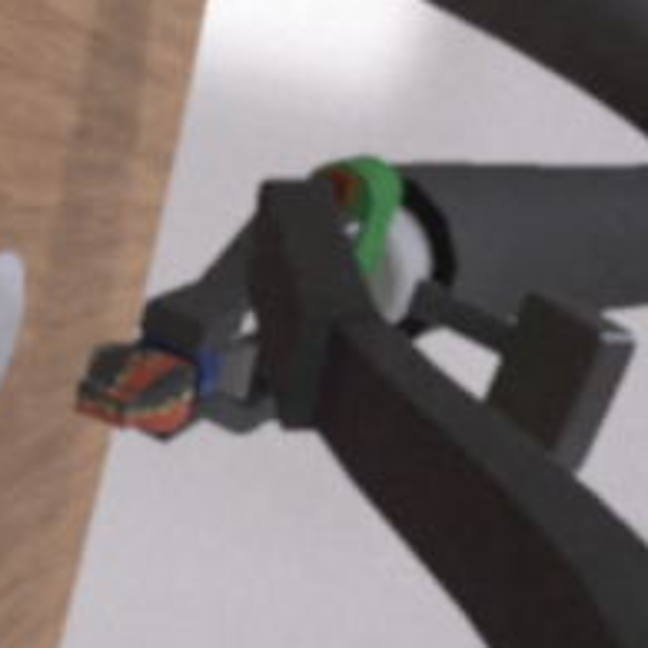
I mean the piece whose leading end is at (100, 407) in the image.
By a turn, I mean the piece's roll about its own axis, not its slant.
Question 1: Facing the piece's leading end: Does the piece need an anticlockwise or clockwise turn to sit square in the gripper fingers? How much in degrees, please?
clockwise, 6.5 deg
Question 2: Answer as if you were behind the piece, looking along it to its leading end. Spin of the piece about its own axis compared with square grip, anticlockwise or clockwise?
clockwise
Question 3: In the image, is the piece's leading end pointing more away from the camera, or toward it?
toward
